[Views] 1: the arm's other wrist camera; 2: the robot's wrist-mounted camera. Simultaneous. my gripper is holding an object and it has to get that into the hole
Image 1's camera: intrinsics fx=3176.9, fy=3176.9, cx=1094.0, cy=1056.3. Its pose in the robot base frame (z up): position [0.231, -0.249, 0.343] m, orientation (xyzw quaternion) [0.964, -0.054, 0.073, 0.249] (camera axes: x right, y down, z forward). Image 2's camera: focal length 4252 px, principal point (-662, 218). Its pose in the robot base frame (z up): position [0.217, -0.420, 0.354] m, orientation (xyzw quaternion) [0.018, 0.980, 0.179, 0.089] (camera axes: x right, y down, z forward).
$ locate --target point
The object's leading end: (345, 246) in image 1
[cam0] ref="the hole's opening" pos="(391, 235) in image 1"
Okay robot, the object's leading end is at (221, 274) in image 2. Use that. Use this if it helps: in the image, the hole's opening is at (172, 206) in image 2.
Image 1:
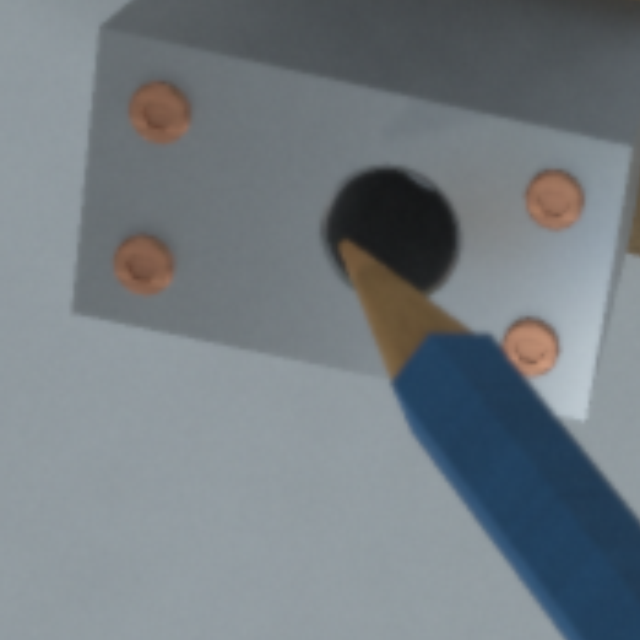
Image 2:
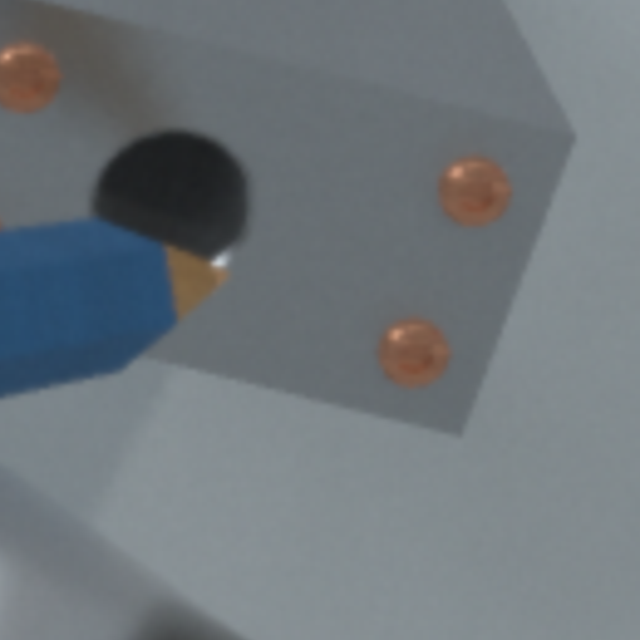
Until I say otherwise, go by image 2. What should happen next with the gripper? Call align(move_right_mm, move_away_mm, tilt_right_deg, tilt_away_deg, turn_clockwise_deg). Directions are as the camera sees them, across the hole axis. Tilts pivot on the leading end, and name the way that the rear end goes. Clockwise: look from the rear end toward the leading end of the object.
align(-1.9, -1.9, 19, 26, 0)
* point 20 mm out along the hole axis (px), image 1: (359, 294)
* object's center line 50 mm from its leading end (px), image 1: (602, 580)
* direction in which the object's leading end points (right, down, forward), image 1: [-0.51, -0.63, 0.59]
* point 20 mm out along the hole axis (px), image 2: (205, 321)
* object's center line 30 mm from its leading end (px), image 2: (61, 302)
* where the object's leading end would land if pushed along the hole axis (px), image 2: (205, 223)
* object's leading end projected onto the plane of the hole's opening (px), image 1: (360, 220)
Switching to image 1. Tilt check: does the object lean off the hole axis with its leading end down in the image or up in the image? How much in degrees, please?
up, 16 deg
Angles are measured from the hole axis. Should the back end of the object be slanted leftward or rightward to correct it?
It should be slanted leftward.
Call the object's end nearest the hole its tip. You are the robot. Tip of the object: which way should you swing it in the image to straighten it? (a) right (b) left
a
